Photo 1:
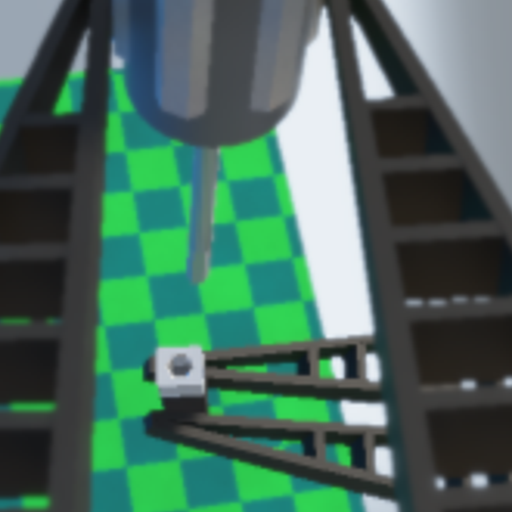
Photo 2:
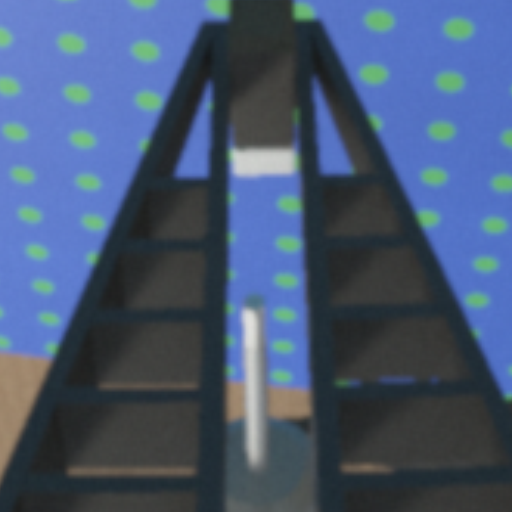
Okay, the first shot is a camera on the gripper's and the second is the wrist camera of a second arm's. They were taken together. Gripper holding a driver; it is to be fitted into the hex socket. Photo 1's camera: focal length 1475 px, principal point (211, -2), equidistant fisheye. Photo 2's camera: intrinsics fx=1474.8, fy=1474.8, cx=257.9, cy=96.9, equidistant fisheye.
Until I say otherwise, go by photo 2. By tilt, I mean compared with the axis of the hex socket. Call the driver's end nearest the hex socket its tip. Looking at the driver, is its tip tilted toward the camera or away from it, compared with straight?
away
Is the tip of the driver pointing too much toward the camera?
No
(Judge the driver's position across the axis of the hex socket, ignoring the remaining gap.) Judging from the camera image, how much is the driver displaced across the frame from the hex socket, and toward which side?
1.6 mm toward the left
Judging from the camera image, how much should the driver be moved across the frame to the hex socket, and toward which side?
1.6 mm toward the right
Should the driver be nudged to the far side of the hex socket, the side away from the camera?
Yes
